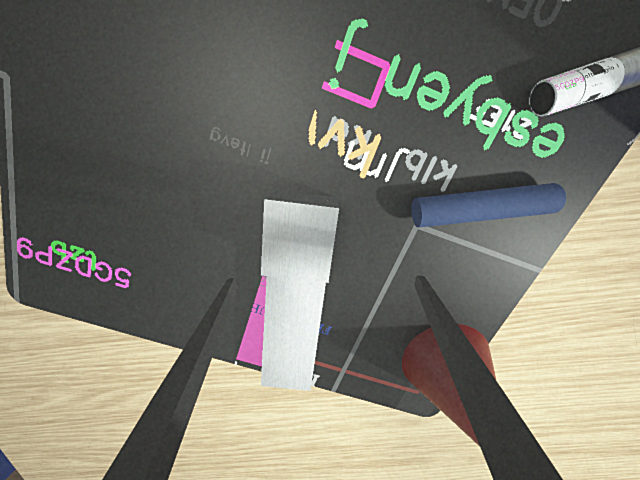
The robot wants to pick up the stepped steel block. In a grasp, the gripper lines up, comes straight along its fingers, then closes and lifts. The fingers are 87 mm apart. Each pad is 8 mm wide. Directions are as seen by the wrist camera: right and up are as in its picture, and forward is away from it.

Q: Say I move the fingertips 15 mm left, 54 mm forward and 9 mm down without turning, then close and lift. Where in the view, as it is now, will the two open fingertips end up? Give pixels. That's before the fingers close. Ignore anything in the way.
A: (241, 281) and (364, 279)

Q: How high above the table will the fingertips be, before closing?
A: 8 mm

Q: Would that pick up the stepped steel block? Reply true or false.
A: true
